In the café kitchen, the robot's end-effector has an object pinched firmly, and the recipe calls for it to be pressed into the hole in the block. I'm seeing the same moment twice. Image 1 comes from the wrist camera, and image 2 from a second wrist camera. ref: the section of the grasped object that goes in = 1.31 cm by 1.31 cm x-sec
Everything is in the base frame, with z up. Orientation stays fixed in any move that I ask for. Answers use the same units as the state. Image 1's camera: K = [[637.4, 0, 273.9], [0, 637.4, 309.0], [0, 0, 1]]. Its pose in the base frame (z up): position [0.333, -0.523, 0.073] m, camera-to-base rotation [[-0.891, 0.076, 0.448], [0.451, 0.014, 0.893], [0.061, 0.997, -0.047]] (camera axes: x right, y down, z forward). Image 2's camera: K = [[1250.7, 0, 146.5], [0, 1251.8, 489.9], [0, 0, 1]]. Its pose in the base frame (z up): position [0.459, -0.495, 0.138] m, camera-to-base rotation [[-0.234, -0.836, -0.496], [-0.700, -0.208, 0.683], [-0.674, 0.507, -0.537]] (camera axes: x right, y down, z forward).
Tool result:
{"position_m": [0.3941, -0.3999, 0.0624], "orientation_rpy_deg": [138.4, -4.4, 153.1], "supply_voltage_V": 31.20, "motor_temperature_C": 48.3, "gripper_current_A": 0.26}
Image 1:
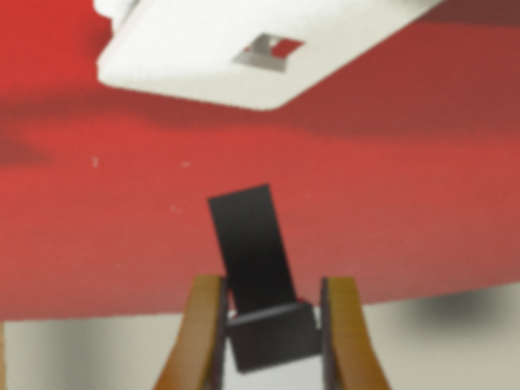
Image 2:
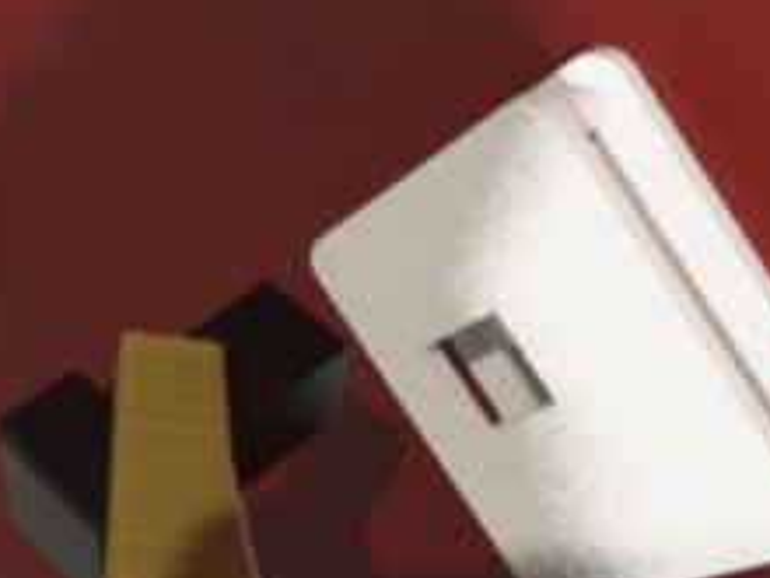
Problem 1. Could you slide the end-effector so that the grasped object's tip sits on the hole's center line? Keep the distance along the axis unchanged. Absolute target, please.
[0.3798, -0.4080, 0.0624]
